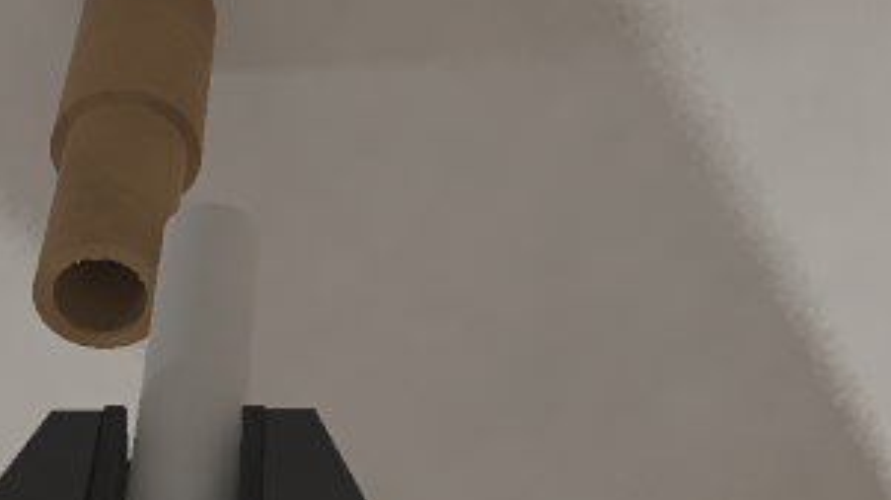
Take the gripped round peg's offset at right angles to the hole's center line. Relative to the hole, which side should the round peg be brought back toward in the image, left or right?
Left

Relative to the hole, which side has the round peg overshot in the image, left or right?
Right

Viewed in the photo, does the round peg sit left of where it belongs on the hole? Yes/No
No

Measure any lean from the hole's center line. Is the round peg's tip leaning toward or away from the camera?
It's leaning toward the camera.

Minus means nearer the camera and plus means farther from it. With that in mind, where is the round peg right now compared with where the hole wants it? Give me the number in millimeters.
-16.1 mm

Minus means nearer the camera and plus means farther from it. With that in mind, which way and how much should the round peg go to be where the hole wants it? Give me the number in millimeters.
+16.1 mm
